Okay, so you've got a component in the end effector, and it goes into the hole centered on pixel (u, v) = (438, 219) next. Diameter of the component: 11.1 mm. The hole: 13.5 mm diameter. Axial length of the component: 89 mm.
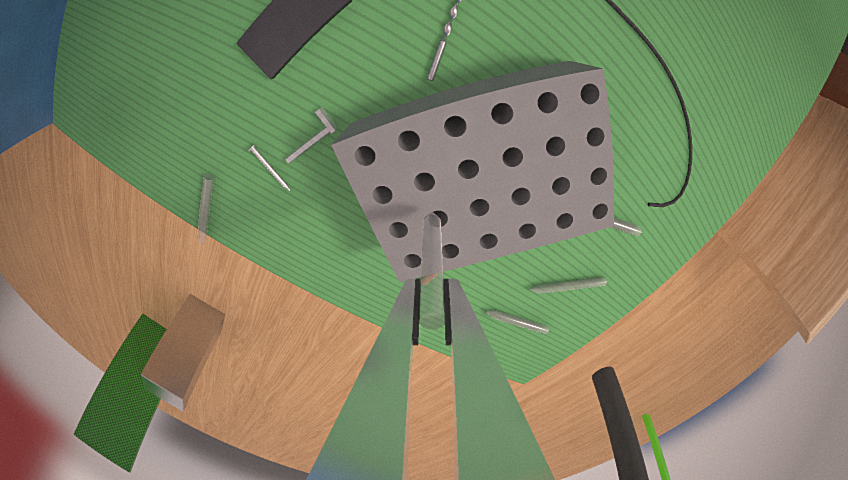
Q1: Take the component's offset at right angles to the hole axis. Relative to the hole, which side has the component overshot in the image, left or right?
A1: Left
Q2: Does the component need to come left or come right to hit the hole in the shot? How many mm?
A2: Right, 4.2 mm
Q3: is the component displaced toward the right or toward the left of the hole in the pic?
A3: toward the left
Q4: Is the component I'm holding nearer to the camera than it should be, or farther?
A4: It's nearer than it should be.
